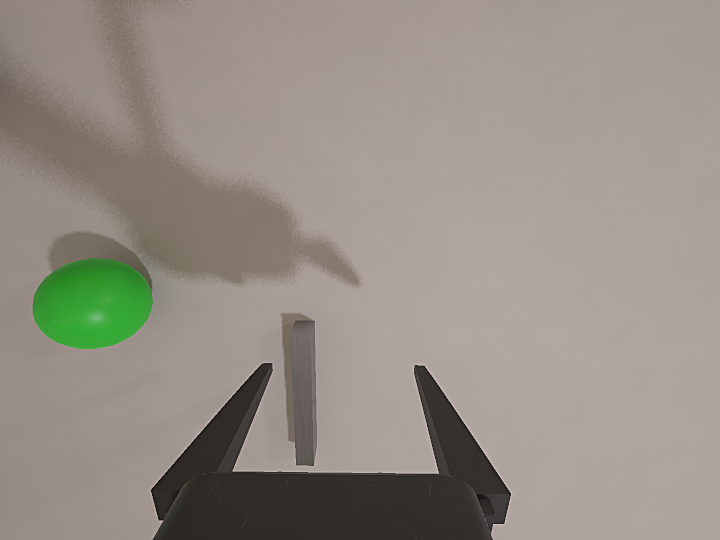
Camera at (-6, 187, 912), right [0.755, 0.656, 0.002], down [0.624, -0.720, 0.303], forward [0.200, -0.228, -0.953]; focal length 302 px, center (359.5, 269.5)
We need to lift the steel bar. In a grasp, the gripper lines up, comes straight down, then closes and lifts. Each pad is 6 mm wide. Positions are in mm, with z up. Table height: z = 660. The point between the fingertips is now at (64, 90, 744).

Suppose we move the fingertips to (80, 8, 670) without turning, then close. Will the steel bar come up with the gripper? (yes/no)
yes

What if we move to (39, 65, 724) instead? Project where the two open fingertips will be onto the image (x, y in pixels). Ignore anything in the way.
(231, 351) and (360, 353)

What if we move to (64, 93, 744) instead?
(275, 362) and (418, 364)

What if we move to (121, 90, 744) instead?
(340, 413) and (473, 415)

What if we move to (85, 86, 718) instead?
(302, 363) and (424, 365)

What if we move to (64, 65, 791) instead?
(219, 451) and (396, 453)

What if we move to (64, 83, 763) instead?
(256, 393) and (411, 395)

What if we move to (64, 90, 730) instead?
(278, 354) and (410, 356)
